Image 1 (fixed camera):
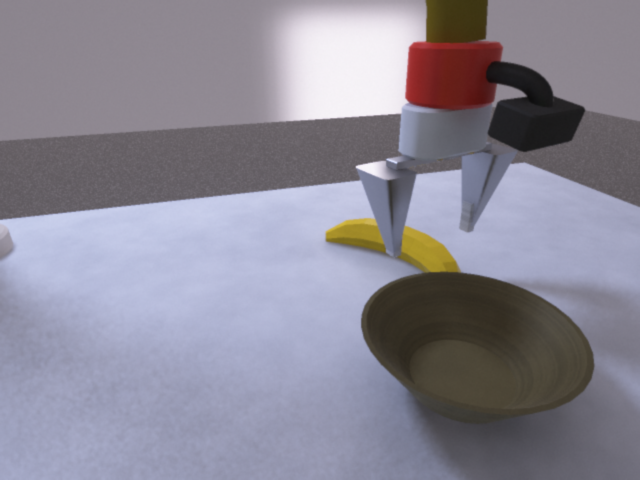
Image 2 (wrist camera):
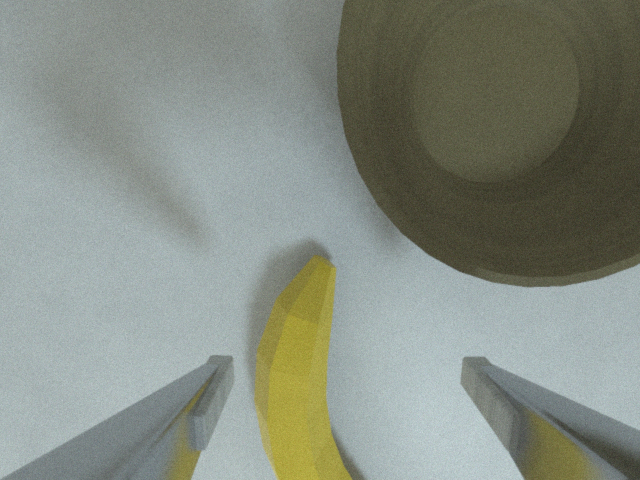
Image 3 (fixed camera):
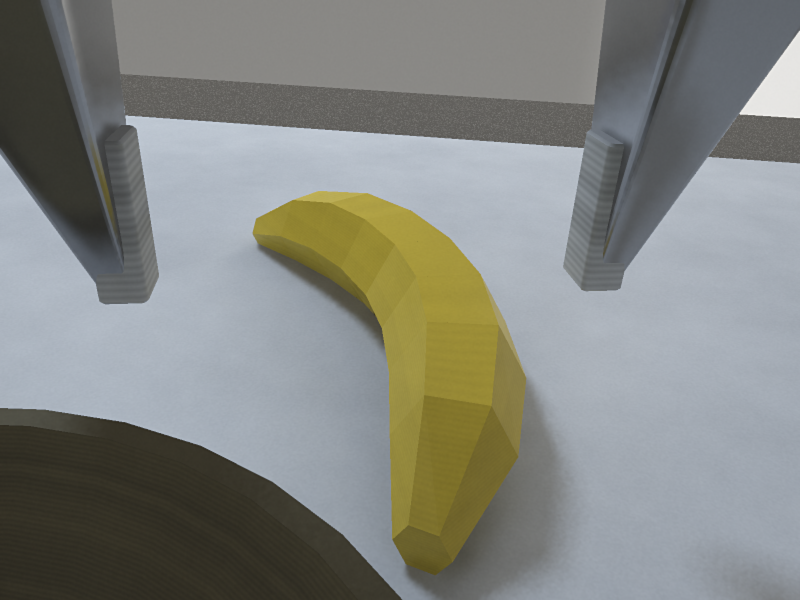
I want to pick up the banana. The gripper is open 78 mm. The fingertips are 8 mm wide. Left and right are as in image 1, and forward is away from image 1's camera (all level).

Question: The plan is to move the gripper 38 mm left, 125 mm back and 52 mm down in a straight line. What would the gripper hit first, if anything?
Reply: The bowl
